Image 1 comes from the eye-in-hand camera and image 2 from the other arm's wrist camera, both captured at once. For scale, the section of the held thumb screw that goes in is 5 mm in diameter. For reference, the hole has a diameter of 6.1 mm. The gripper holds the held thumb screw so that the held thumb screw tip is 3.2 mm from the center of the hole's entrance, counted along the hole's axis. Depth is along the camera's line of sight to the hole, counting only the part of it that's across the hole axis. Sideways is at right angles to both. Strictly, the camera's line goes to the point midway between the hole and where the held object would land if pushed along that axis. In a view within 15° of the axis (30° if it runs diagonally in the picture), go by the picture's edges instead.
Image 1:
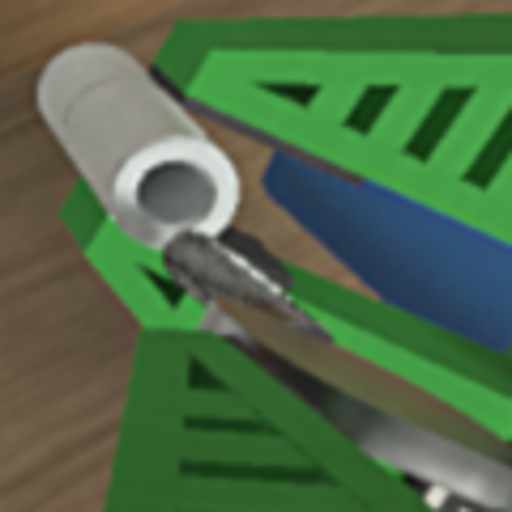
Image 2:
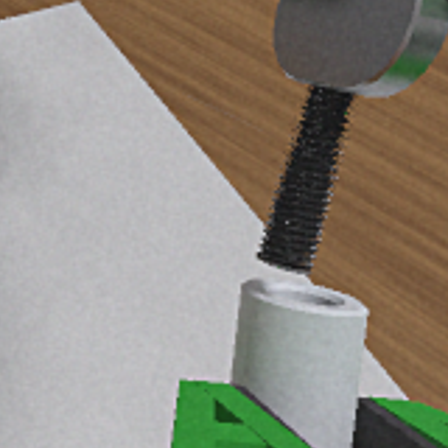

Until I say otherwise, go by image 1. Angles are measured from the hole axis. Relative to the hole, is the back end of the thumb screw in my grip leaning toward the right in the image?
Yes
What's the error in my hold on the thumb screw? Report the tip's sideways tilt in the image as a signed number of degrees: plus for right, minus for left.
-7.5°
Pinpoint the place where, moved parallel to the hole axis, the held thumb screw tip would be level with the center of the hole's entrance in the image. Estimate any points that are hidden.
x=176, y=238
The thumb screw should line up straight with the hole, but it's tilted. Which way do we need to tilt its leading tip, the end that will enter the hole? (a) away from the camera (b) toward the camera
b
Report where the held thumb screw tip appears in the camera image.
x=189, y=256
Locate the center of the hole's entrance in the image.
x=173, y=195
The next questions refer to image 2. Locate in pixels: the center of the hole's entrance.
x=303, y=293
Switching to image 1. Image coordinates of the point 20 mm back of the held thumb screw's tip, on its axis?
x=315, y=362
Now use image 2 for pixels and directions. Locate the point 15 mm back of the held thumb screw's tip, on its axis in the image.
x=323, y=119
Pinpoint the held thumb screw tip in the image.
x=283, y=266
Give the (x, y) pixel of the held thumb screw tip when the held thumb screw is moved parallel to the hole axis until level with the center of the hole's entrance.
x=279, y=297
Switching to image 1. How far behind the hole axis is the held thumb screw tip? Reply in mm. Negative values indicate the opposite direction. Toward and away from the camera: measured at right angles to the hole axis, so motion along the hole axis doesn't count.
3.6
